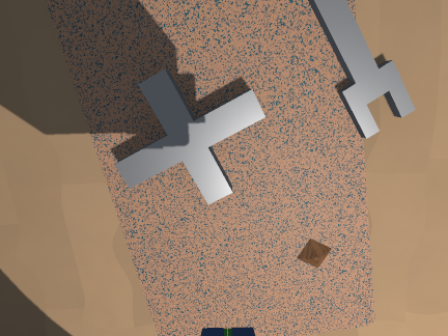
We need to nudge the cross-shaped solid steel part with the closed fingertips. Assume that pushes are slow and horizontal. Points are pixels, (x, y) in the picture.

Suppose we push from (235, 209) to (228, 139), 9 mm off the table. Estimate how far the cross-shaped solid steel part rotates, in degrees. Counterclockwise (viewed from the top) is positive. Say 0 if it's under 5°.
24
